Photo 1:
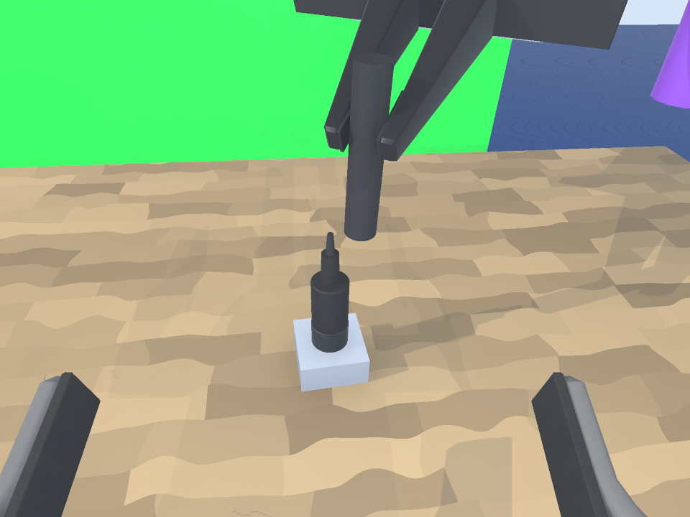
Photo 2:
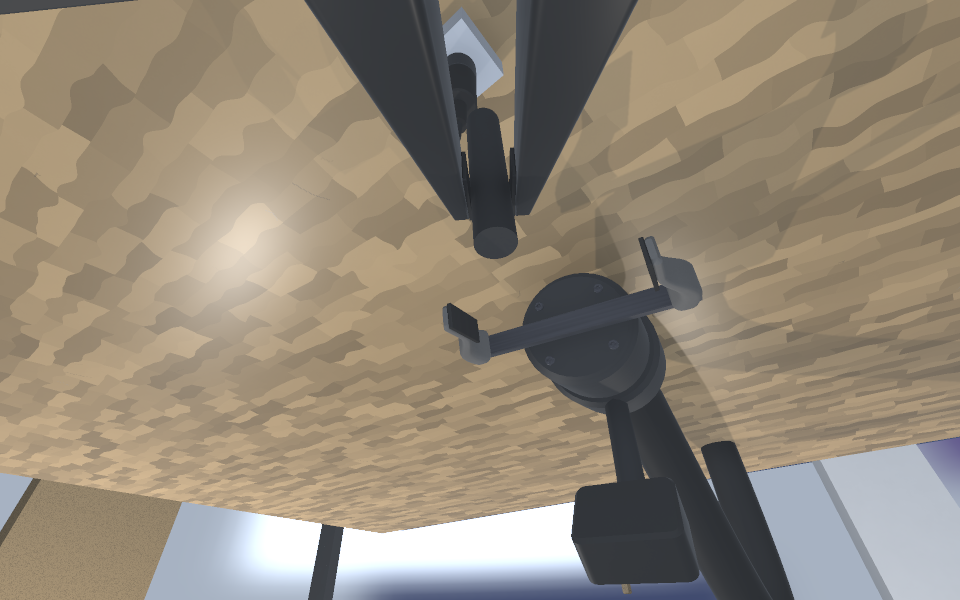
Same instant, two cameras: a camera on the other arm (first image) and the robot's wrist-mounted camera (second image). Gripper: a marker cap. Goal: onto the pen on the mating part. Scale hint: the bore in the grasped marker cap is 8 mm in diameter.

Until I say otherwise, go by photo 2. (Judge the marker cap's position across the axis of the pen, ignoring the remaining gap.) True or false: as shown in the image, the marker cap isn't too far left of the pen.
True
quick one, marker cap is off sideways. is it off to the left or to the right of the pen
to the right
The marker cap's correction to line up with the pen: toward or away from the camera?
Away
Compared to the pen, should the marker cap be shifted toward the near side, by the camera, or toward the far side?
Toward the far side, 5 mm.
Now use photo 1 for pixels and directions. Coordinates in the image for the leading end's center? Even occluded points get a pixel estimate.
(360, 232)
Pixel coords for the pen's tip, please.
(330, 233)
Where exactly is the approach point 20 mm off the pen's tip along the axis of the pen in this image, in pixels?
(330, 178)
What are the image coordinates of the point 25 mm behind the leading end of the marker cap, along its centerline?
(365, 162)
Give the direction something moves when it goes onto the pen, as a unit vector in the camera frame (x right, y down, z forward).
[-0.02, 0.79, 0.61]
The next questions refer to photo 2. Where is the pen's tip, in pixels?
(457, 138)
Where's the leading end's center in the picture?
(482, 123)
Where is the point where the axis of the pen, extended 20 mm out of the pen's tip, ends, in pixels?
(457, 175)
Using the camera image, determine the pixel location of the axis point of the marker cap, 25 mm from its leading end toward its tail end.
(487, 170)
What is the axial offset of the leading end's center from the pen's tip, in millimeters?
0 mm
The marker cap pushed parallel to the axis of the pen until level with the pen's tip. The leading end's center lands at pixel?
(482, 123)
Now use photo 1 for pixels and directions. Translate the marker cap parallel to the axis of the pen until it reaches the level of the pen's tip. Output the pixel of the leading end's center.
(360, 233)
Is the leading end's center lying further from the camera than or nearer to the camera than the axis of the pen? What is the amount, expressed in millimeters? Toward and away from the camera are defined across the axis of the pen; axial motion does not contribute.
Further, 1 mm
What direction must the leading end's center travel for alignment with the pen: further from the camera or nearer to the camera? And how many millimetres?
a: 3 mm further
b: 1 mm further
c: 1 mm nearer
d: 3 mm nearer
c
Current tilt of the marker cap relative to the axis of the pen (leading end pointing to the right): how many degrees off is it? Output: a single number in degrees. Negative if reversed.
-1
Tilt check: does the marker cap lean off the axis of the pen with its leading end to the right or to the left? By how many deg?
Left, 1°
